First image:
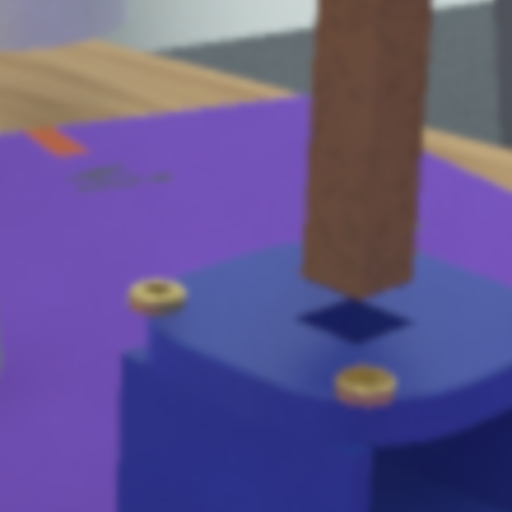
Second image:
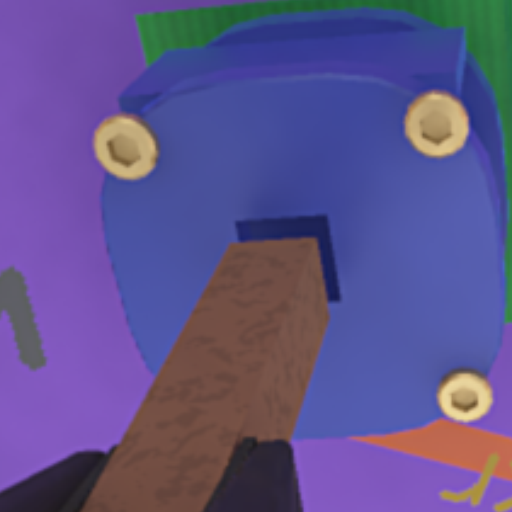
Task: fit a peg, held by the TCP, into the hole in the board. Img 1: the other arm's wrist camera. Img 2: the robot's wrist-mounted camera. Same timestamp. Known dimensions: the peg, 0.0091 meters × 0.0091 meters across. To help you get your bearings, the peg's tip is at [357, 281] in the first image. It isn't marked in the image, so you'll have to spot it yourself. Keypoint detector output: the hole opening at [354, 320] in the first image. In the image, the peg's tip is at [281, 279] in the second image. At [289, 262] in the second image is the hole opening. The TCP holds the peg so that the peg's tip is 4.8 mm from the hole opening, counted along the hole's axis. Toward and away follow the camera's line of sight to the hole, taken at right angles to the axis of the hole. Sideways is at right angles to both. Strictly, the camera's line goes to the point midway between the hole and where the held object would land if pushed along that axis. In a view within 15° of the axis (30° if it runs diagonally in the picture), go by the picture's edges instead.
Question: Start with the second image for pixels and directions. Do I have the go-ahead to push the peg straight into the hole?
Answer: Yes. It's lined up and straight, so slide it straight in.

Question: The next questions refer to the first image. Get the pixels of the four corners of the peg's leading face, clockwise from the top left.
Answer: [306, 280], [355, 263], [407, 283], [359, 301]

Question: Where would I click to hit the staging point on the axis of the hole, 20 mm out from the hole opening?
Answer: [365, 156]

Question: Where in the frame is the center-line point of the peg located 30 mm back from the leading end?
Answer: [373, 29]

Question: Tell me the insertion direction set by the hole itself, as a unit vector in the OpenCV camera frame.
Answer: [-0.09, 0.95, 0.30]

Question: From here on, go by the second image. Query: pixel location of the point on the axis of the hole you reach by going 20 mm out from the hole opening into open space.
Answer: [254, 342]

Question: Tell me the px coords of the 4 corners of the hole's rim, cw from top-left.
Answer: [234, 220], [327, 214], [341, 301], [252, 307]

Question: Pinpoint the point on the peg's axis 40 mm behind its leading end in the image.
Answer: [194, 483]

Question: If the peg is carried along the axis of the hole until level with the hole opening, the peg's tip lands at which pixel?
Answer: [289, 262]

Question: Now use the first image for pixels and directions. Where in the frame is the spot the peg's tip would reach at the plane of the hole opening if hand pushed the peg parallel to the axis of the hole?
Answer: [354, 320]
